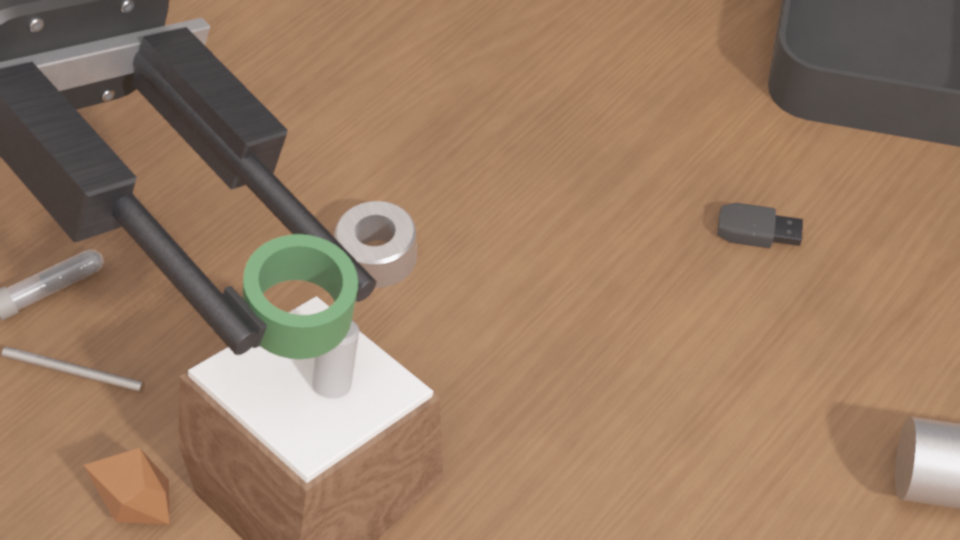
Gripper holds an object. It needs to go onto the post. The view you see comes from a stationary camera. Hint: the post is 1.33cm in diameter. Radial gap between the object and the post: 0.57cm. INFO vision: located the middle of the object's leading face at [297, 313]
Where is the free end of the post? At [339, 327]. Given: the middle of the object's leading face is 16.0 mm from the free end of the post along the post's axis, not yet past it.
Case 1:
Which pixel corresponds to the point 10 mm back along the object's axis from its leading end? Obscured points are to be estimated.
[299, 294]
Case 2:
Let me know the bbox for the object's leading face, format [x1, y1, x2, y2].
[241, 268, 351, 359]
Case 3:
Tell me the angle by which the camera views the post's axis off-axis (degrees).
45°
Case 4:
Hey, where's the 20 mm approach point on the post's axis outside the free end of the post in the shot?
[345, 282]
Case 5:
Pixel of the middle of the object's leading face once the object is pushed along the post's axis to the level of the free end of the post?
[293, 349]
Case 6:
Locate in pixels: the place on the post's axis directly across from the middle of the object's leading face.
[343, 291]
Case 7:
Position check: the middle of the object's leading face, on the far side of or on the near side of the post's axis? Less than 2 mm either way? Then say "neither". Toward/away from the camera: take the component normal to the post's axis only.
Near side
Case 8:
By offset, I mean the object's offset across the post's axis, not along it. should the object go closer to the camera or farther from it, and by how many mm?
farther from the camera, 11.9 mm
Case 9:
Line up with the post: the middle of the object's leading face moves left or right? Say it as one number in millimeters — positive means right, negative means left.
13.4
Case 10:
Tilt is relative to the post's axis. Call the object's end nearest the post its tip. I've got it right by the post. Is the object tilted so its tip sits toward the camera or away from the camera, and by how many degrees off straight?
Tip away from the camera, 11°
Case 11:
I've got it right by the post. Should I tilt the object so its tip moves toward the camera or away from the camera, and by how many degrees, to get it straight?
Tip toward the camera, 11°
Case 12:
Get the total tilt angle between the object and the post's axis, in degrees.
11°
